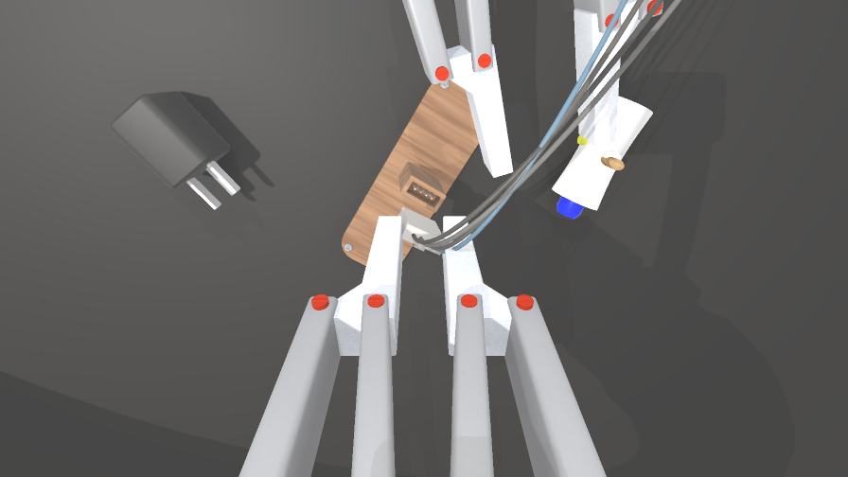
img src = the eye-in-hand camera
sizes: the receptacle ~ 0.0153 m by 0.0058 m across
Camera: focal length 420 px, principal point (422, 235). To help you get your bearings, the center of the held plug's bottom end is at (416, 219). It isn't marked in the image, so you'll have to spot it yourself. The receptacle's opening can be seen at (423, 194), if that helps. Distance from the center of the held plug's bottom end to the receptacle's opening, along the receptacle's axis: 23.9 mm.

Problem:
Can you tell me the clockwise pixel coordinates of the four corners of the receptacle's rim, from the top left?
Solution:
(412, 181), (441, 197), (434, 207), (406, 191)

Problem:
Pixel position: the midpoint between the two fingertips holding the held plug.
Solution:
(422, 233)

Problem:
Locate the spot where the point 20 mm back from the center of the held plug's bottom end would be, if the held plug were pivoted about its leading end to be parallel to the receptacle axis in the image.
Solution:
(420, 237)

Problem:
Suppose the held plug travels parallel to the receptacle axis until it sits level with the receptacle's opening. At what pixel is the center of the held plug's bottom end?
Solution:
(412, 202)

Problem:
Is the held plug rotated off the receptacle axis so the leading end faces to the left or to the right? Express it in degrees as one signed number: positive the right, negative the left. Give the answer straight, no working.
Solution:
-3.7

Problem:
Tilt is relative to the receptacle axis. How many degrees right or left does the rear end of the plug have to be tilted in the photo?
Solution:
3.7° left.

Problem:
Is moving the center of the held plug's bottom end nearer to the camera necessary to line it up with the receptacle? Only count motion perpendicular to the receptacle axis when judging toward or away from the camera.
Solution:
Yes

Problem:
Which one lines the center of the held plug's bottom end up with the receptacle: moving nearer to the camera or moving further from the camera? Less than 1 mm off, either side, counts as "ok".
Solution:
Nearer

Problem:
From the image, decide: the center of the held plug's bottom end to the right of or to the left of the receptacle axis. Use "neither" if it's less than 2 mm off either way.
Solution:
Left

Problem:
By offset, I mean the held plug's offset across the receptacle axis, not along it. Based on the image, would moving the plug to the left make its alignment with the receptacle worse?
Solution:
Yes

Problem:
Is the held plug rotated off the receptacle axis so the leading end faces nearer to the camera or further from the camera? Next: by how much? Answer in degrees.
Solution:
Nearer, 2.4 degrees

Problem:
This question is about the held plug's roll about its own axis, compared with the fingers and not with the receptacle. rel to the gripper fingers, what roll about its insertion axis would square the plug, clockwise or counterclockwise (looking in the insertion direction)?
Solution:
counterclockwise

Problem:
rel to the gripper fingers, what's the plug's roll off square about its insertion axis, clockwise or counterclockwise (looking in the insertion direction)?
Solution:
clockwise

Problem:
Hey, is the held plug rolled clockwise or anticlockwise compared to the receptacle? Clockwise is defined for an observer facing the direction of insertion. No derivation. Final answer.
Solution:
Anticlockwise

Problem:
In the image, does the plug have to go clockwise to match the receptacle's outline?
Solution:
Yes.

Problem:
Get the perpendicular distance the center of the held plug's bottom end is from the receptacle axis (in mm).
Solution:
6.2 mm
